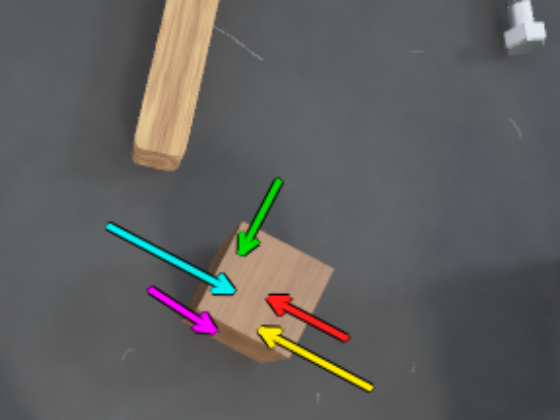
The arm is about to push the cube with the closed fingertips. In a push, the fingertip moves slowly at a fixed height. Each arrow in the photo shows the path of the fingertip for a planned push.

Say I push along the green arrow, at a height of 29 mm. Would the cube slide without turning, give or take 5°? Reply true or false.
false
